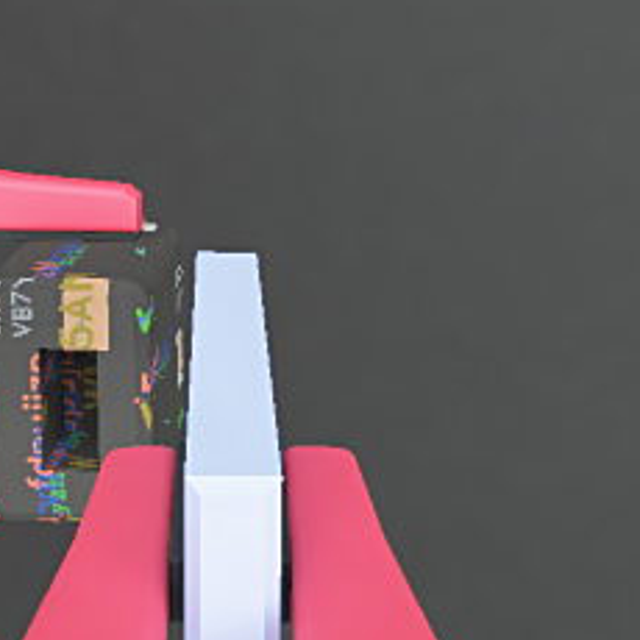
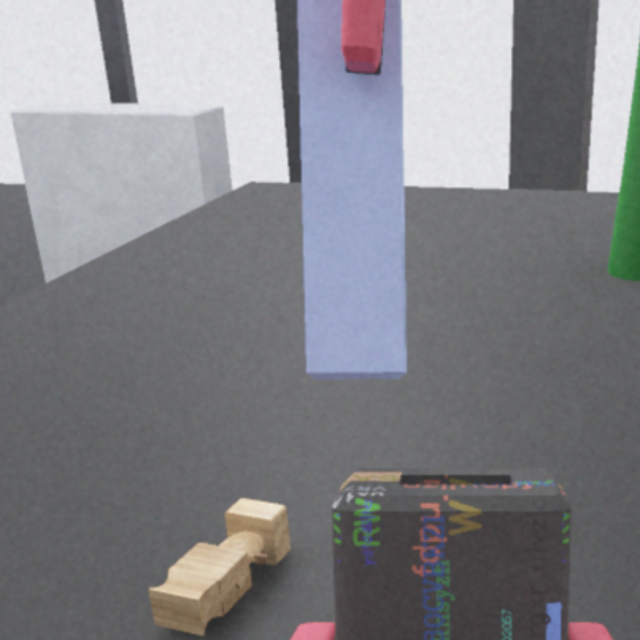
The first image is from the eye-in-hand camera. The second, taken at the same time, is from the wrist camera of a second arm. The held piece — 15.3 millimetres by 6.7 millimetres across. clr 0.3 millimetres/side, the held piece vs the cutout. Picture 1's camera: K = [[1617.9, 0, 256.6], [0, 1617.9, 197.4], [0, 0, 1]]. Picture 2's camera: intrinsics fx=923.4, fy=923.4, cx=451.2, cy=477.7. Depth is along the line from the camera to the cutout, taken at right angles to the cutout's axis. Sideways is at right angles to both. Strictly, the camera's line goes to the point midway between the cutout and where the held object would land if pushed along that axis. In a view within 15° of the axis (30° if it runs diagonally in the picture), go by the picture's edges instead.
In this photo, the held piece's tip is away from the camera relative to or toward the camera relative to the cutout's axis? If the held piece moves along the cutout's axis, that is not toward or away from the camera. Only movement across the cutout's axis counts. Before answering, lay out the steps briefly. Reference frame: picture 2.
Picture 2: tip at (357, 378), cutout at (455, 479)
Picture 1: tip at (226, 315), cutout at (69, 410)
Let g be the gap along the axis, d the offset away from picture 2's camera, and s the offset to the right in picture 2
s ≈ -14.6 mm
In picture 2 it looks 16.2 mm out along the axis: 0.98 g + 0.21 d + 0.01 s = 16.2
In picture 1 it looks 10.1 mm across the axis (right is positive): 0.84 d + 0.55 s = 10.1
Solving: g = 12.1 mm, d = 21.6 mm
=> Away
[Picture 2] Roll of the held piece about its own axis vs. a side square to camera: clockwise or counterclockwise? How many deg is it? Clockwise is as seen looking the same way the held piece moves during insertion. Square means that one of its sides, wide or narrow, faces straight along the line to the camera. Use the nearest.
7° clockwise
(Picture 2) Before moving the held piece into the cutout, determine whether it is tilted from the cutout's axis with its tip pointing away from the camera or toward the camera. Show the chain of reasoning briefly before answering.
If it were straight, the held piece would be seen about 84° from end-on
It's seen about 90° from end-on
Its rear end leans 90 - 84 = 6° away from the camera, so its tip points toward the camera
=> Toward
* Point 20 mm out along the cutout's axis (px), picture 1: (37, 465)
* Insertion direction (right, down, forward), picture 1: [0.07, -0.18, 0.98]
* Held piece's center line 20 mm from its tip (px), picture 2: (355, 252)
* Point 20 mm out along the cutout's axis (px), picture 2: (455, 337)
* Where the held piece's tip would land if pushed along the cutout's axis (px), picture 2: (359, 453)
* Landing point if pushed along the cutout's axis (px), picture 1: (234, 290)
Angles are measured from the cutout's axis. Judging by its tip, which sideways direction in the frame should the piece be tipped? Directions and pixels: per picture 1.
Right
